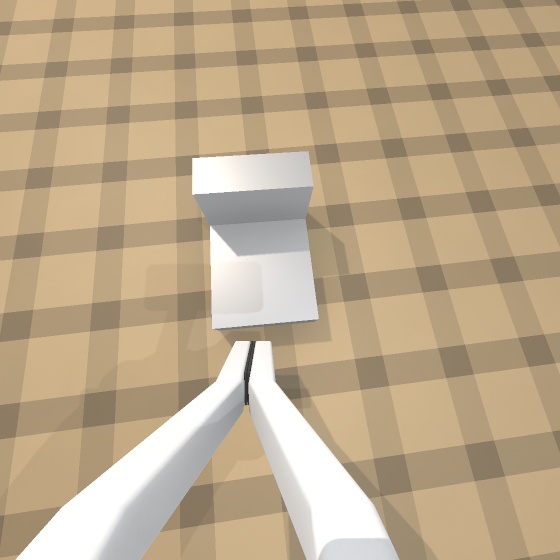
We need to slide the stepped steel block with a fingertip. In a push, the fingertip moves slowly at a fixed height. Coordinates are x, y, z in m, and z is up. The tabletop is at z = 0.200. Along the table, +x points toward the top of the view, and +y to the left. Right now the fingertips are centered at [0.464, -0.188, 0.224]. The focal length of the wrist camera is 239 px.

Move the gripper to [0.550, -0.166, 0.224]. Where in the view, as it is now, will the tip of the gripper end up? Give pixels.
[217, 194]

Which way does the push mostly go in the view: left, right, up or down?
up

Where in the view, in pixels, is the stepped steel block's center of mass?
[259, 239]

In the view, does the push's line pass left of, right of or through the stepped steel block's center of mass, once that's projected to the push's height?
Left of it

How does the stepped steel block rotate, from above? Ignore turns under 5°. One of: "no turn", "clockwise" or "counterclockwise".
clockwise

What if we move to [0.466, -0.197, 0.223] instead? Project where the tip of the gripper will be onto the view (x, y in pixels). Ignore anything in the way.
[272, 350]

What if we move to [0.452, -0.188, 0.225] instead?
[252, 380]

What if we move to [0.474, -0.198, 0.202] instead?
[273, 333]

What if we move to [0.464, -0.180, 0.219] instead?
[237, 354]

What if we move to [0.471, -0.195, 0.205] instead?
[268, 339]

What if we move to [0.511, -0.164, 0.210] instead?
[215, 267]
